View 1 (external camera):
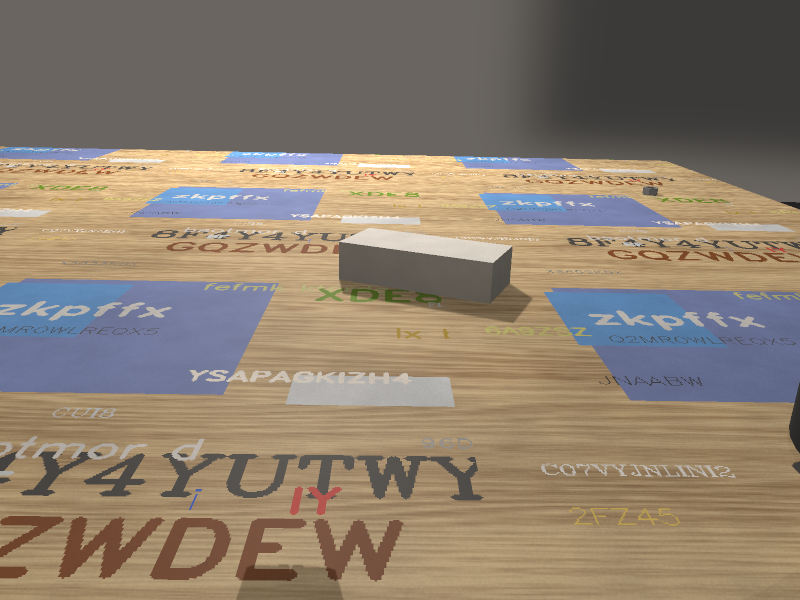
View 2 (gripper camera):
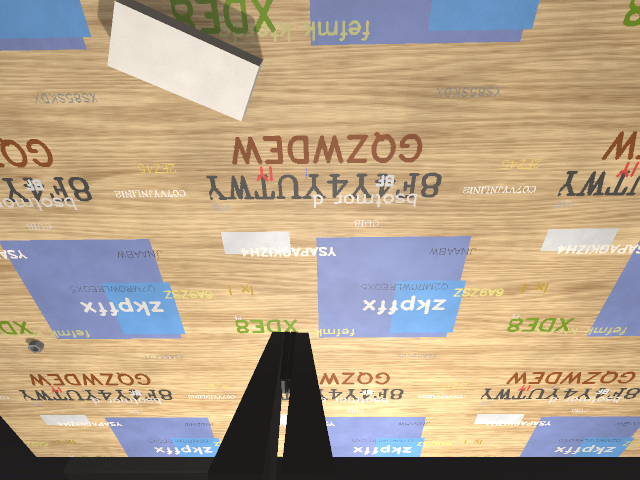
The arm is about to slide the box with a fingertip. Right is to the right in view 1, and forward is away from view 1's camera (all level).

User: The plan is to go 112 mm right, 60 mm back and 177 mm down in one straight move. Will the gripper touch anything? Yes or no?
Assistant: Yes
